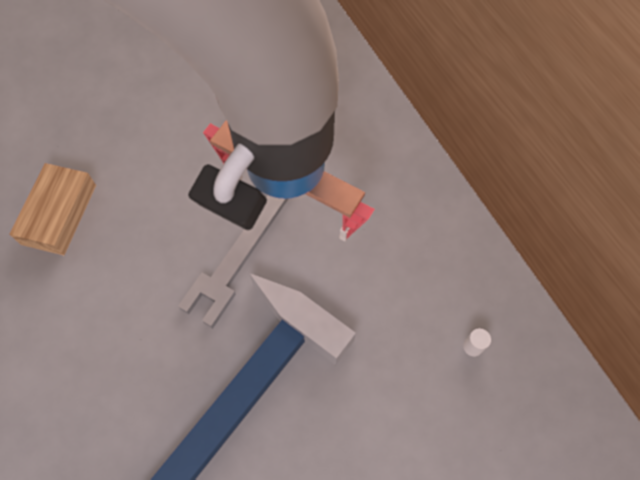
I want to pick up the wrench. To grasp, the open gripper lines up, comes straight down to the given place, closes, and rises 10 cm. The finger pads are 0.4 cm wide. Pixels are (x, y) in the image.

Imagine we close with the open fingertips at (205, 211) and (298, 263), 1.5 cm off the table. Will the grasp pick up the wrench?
No.
